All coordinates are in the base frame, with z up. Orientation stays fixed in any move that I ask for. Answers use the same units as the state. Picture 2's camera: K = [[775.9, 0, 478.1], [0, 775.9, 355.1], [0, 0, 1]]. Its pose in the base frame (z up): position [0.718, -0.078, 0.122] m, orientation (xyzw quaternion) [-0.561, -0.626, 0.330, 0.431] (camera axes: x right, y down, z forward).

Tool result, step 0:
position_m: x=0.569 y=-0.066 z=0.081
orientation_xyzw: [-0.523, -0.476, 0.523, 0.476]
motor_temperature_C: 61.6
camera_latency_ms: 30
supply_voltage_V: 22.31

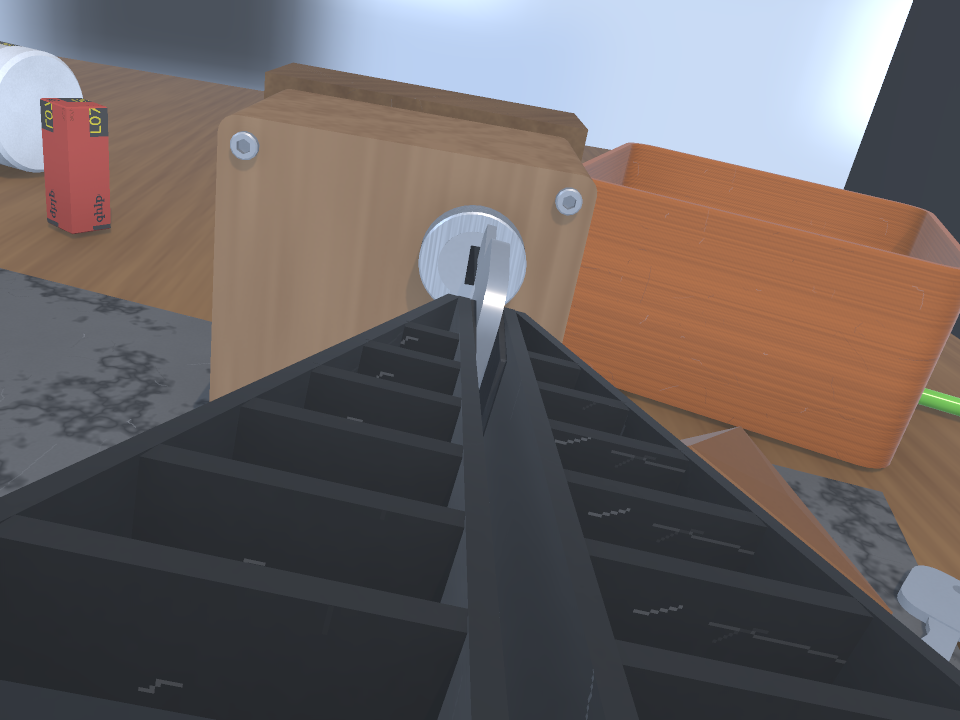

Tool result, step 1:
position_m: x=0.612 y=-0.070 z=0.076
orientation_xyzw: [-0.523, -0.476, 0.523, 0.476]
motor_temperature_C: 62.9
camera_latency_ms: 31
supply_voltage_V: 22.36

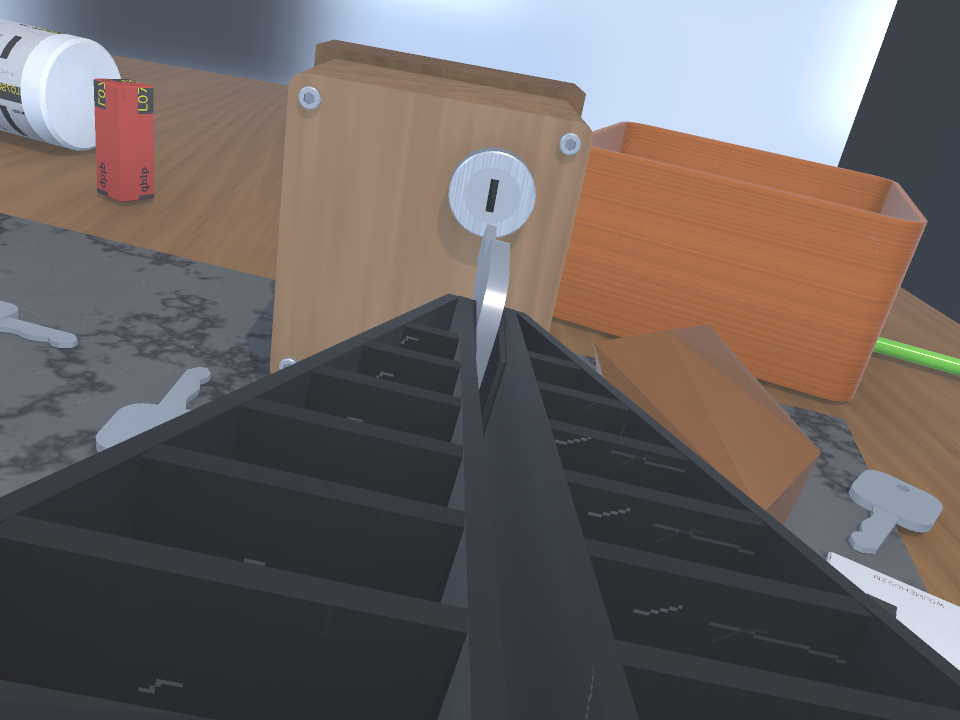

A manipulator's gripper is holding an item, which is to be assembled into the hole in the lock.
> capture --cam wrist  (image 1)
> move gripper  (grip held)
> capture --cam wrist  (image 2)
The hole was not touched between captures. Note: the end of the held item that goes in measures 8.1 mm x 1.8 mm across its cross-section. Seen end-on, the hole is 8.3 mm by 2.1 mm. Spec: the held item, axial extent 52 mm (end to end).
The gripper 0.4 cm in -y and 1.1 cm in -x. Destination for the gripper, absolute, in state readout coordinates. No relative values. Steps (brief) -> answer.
Now at x=0.612 y=-0.070 z=0.076
Move by x=-0.011 y=-0.004 z=0.000
x: 0.612 - 0.011 = 0.601
y: -0.070 - 0.004 = -0.074
z: 0.076 + 0.000 = 0.076
Answer: x=0.601 y=-0.074 z=0.076
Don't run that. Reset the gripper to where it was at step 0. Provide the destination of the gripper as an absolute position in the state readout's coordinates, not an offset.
x=0.569 y=-0.066 z=0.081
